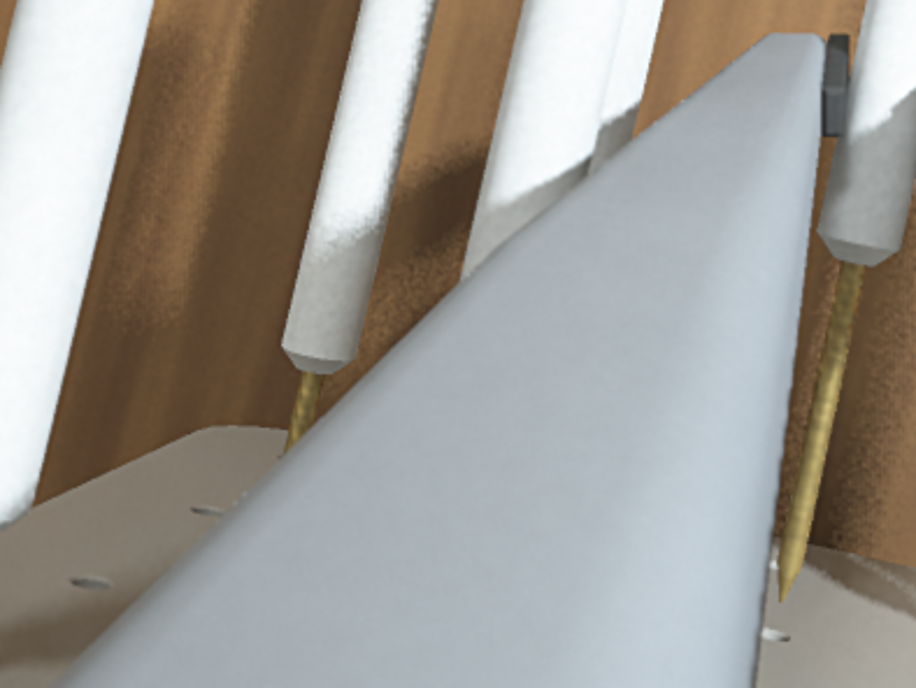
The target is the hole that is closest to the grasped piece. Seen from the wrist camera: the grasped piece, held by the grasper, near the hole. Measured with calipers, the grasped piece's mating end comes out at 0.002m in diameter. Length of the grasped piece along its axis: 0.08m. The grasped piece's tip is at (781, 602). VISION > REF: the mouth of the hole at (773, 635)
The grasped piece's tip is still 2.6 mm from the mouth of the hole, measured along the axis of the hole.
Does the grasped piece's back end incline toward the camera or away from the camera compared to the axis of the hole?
toward
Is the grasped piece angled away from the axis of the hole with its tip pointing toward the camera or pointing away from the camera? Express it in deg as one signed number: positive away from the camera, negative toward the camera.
2
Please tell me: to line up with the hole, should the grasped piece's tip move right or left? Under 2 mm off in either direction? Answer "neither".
neither
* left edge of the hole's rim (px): (757, 631)
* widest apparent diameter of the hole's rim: 31 px
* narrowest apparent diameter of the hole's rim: 9 px
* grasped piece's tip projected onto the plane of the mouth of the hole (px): (774, 635)
